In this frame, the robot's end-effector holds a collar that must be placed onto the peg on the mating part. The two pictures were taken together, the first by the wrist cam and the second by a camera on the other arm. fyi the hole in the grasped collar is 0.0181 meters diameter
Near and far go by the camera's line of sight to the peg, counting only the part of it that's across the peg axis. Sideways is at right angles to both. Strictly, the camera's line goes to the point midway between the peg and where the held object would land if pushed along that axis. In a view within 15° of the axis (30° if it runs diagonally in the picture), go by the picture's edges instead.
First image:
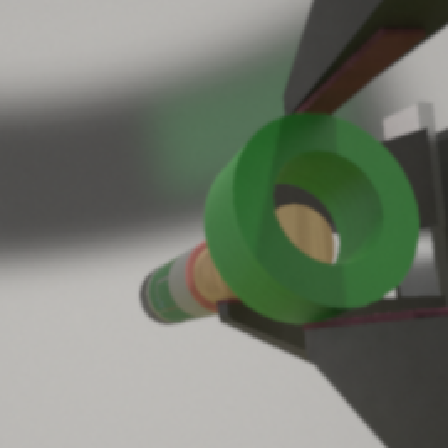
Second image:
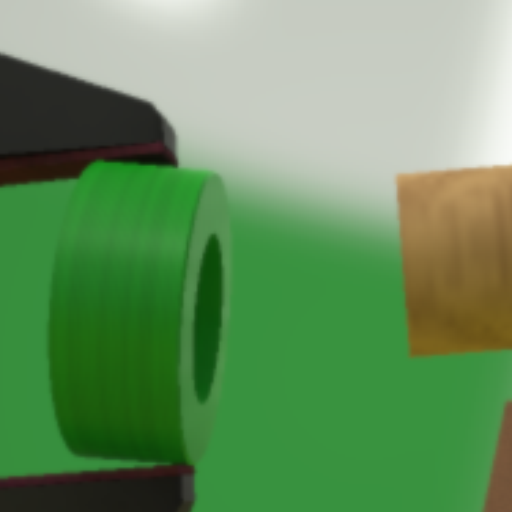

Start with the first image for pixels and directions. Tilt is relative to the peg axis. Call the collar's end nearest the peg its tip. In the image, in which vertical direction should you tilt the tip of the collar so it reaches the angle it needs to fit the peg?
Up

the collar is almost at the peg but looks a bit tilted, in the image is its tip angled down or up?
its tip is angled down.

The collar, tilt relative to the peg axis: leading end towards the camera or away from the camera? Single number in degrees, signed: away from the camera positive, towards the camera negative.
-6

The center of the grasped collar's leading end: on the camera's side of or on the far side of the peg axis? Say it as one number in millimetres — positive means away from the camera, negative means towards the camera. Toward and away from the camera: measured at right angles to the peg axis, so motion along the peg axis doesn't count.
-12

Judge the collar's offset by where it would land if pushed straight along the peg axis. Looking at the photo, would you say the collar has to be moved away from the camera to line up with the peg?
Yes
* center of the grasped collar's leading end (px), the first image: [290, 233]
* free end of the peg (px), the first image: [297, 245]
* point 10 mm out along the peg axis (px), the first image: [321, 235]
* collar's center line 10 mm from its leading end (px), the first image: [322, 210]
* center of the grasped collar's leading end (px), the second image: [208, 319]
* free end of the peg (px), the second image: [402, 266]
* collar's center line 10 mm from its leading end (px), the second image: [114, 311]
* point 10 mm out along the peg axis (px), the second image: [296, 275]
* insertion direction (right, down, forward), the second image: [1.00, -0.08, -0.04]
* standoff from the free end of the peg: 21 mm
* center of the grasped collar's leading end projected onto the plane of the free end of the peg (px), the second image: [406, 303]
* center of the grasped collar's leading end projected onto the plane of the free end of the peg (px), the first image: [243, 254]

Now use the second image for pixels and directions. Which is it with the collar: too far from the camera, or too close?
Too far from the camera, 11 mm.
